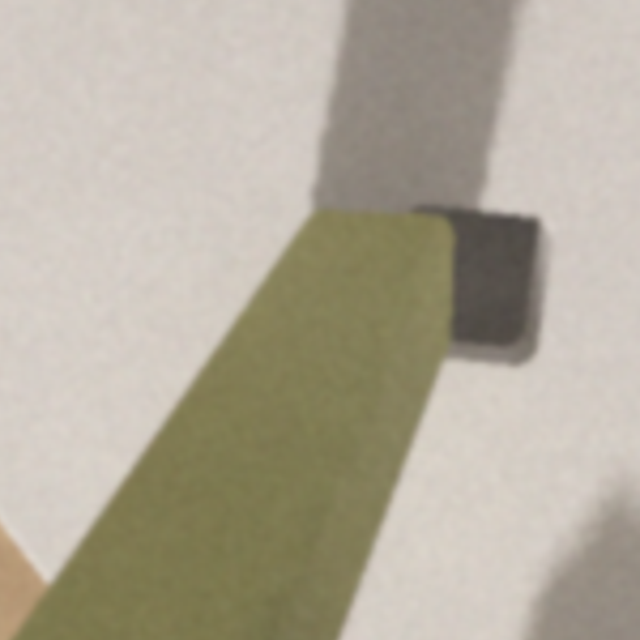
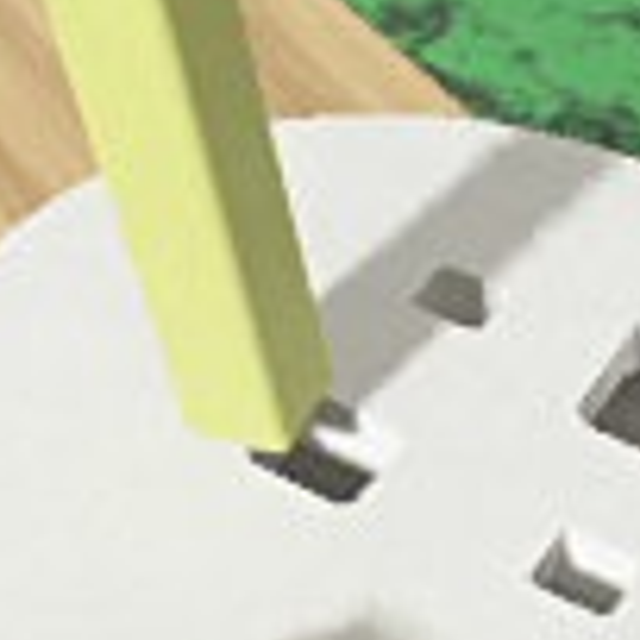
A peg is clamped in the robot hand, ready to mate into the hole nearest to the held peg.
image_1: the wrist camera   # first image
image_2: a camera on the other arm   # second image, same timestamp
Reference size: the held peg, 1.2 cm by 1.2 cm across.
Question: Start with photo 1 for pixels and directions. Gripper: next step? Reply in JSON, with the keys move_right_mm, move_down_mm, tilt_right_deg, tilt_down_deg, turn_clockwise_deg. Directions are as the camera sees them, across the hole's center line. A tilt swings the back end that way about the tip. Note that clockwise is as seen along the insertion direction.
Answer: {"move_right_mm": 7.7, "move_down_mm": 0.6, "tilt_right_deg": 13, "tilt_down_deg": -7, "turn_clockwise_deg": 6}
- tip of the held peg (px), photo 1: (377,283)
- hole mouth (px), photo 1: (470,286)
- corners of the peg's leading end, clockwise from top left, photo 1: (303,207), (454,214), (450,359), (303,350)
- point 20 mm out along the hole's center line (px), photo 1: (503,334)
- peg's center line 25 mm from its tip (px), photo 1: (322,390)
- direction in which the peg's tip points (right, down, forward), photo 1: [0.19, -0.36, 0.91]
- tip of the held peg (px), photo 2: (260,402)
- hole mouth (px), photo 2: (325,447)
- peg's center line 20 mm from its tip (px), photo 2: (215,250)
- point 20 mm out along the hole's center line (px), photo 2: (343,292)
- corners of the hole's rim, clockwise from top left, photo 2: (305,387), (410,437), (347,511), (238,457)
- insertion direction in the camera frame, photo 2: [-0.05, 0.77, 0.64]
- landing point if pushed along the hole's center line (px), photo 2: (259,417)
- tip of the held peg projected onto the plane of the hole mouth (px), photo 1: (375,279)
